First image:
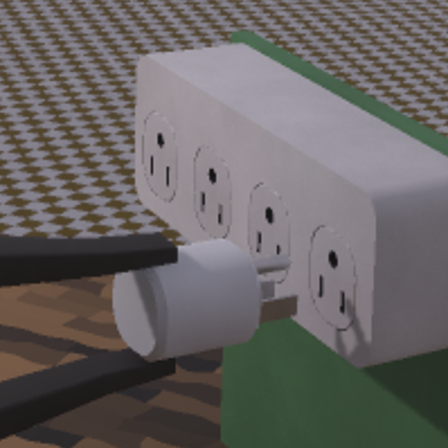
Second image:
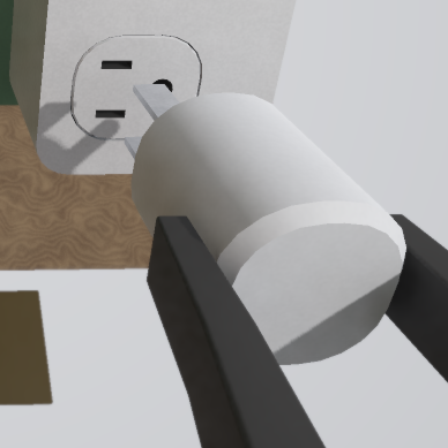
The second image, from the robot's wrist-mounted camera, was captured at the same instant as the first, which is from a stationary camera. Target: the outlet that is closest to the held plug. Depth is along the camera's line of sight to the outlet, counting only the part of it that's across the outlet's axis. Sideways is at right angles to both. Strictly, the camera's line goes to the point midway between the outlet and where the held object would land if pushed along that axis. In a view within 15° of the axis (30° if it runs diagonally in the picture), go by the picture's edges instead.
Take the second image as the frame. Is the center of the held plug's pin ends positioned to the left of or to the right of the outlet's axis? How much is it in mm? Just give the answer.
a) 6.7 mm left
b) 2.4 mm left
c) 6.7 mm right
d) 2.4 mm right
d
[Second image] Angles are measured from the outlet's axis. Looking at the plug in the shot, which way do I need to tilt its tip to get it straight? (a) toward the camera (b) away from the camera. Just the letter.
b
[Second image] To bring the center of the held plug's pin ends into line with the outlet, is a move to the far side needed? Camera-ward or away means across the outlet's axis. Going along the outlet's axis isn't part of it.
yes
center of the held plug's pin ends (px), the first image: [286, 279]
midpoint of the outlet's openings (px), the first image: [332, 278]
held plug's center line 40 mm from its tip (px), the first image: [162, 303]
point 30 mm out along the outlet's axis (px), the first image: [240, 296]
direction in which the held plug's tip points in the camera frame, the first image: [0.80, -0.06, 0.60]
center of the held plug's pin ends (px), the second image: [167, 112]
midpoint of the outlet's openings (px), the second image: [135, 89]
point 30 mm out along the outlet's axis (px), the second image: [192, 164]
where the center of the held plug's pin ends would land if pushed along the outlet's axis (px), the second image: [142, 81]
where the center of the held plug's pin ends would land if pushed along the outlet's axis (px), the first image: [328, 271]
